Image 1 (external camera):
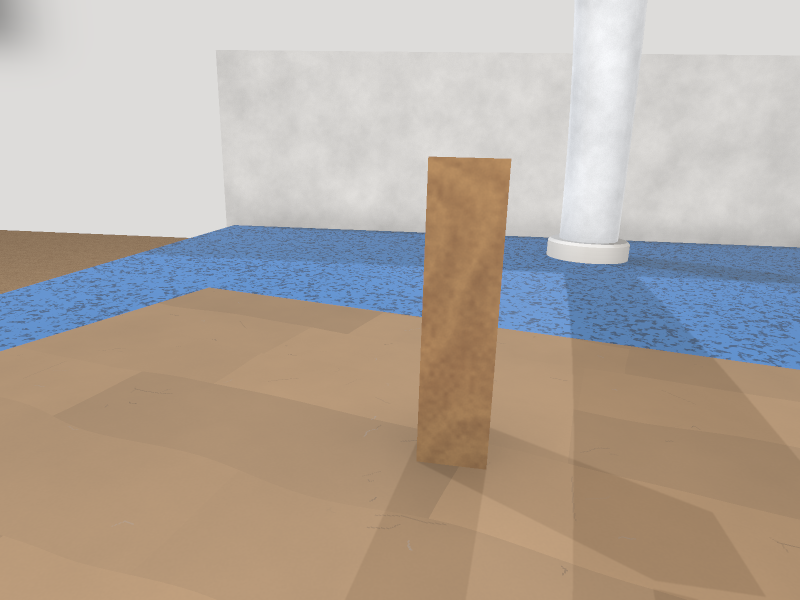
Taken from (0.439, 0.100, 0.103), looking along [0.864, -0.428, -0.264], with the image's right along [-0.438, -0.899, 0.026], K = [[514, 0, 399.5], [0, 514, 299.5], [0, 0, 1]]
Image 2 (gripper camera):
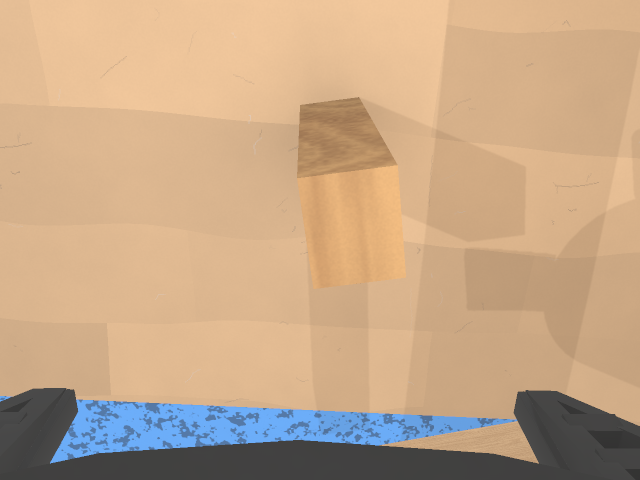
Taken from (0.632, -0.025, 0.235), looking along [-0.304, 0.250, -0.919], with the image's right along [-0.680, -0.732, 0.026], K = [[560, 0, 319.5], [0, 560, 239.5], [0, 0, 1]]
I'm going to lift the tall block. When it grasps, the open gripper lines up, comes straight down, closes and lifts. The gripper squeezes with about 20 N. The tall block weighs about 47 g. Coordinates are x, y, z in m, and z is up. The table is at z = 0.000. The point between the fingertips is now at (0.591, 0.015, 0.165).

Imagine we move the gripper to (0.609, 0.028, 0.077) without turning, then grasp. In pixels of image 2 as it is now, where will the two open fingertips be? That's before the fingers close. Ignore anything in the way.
(112, 192) and (343, 196)

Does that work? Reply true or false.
false

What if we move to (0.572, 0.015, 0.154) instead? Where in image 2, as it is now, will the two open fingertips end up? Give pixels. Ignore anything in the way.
(186, 422) and (554, 423)

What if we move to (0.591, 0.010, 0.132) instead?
(152, 279) and (479, 283)

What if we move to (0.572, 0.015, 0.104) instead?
(223, 292) and (478, 294)

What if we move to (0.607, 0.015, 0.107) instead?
(116, 205) and (397, 209)

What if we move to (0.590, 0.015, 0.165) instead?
(86, 406) and (521, 408)

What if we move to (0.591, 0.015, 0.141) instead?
(122, 319) and (473, 322)

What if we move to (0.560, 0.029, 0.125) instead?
(208, 397) and (486, 398)
